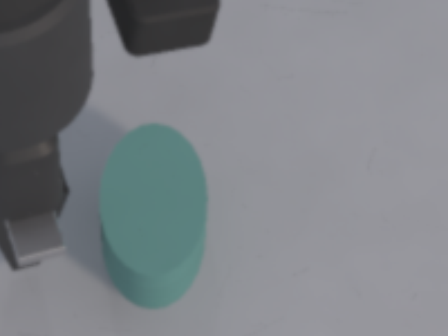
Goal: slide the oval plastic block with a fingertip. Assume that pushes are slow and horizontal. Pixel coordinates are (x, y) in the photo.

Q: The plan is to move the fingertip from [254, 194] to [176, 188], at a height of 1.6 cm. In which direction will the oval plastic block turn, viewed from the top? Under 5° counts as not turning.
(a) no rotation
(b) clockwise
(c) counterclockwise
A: c
